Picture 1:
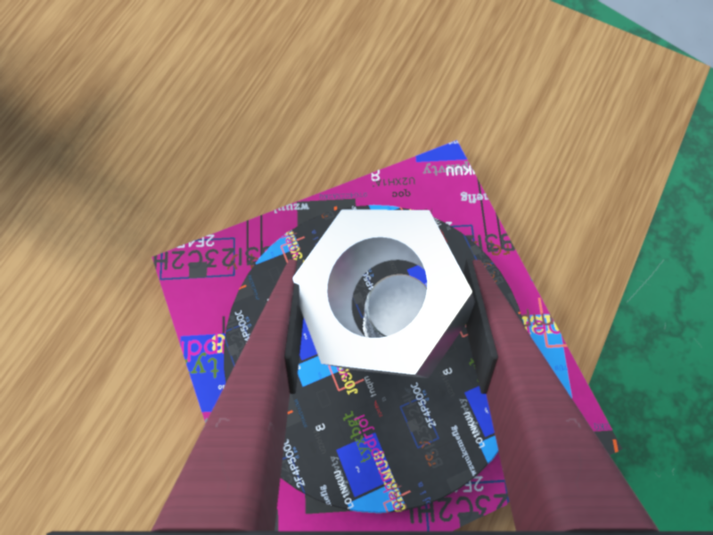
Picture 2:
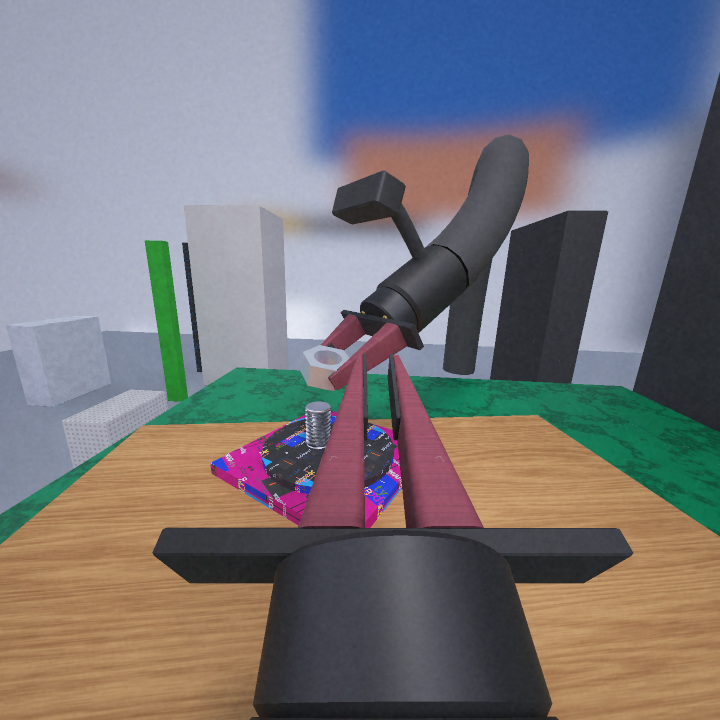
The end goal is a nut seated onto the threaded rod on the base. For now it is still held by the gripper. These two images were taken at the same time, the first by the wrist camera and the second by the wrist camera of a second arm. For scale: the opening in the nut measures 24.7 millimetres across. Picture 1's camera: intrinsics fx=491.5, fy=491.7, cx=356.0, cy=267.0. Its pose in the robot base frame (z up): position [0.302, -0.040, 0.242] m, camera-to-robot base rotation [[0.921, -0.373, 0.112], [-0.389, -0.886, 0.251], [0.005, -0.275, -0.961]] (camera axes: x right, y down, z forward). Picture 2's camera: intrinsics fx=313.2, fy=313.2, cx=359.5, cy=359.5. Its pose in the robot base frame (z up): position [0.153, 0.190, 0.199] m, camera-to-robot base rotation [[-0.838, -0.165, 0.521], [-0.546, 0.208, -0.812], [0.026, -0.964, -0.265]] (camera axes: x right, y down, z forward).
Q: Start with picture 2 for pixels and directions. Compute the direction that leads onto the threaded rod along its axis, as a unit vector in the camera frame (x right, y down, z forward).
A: [-0.03, 0.96, 0.26]

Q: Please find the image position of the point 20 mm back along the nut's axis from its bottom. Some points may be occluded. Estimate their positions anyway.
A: (327, 357)

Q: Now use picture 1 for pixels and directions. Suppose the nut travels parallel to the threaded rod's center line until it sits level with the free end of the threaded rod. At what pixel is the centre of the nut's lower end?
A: (387, 320)

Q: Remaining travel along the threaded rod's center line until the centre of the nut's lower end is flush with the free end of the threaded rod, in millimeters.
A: 29 mm

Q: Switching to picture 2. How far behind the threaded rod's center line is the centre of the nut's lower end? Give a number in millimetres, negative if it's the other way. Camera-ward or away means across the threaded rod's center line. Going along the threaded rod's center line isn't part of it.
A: -2

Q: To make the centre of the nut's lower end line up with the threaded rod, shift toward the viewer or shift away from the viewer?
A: Away

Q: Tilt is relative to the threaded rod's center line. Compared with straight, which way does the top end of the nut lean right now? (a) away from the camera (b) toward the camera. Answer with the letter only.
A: b

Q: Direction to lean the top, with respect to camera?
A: Away from the camera.

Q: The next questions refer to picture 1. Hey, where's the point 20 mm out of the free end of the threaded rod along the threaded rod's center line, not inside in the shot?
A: (406, 293)

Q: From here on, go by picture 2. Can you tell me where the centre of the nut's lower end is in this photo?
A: (324, 376)

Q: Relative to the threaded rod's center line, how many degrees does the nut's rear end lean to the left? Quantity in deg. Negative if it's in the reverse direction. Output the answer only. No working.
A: -8

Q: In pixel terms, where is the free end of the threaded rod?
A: (318, 406)

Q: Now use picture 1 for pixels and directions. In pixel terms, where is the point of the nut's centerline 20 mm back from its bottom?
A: (376, 286)

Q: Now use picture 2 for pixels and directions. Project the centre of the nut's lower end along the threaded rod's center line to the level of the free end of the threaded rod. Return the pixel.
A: (324, 406)

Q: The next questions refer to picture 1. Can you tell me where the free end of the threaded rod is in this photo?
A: (400, 306)

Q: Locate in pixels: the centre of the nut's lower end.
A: (394, 302)

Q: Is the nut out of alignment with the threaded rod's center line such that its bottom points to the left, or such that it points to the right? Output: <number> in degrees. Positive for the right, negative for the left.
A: 17

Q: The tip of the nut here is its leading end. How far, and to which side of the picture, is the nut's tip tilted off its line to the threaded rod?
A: 17° to the right
